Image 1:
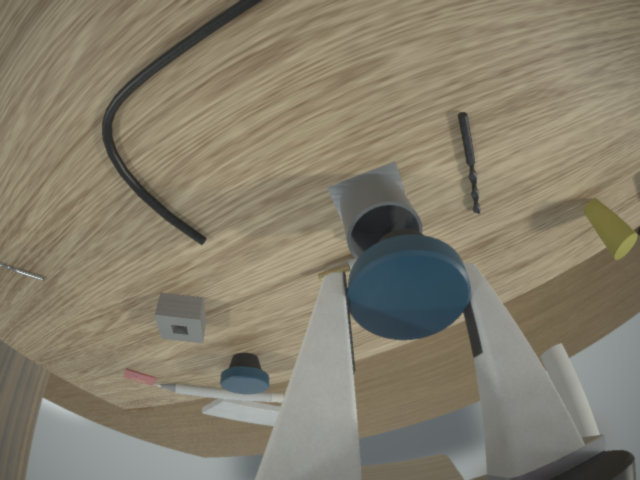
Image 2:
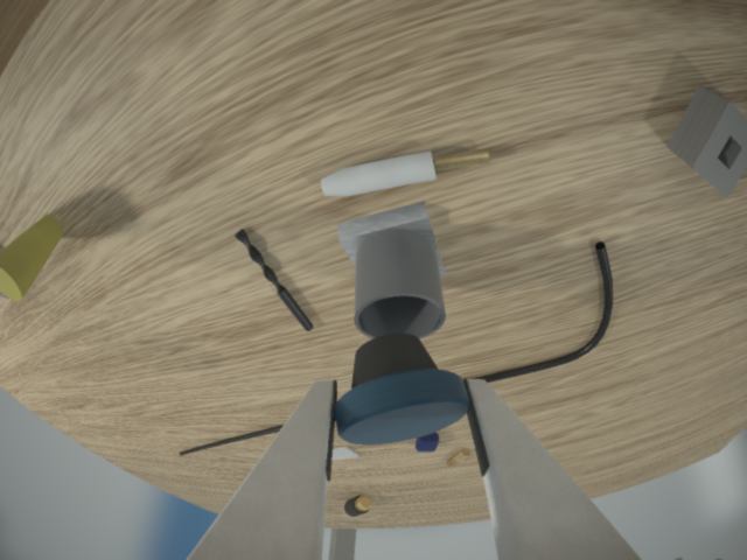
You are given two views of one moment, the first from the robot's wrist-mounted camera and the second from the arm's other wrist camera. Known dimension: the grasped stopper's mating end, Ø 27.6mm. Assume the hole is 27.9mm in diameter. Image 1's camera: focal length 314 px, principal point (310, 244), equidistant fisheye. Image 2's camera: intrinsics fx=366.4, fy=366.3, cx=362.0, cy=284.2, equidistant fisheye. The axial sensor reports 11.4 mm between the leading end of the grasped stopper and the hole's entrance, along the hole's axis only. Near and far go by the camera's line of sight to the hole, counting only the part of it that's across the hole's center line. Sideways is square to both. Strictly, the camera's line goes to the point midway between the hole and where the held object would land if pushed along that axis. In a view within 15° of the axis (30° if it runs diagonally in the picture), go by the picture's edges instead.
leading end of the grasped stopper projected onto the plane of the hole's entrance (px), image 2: (387, 320)
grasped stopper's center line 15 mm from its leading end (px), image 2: (398, 394)
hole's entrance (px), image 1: (385, 236)
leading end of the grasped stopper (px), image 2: (388, 351)
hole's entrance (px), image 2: (400, 320)
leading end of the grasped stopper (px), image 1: (403, 253)
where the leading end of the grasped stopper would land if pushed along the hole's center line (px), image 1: (396, 236)
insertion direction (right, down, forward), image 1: [-0.02, -0.57, 0.82]
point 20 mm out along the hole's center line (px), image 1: (398, 268)
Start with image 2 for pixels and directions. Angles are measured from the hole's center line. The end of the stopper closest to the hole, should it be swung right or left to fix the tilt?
It should be swung right.
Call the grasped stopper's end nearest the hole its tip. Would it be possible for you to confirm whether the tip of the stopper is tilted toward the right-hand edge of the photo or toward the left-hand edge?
It is tilted toward the left-hand edge.
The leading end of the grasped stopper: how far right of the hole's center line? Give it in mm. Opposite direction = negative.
-4.2
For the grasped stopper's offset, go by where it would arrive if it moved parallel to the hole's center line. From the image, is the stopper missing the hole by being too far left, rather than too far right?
Yes
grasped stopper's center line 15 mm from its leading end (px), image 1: (407, 281)
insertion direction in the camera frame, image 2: [0.01, -0.79, 0.61]
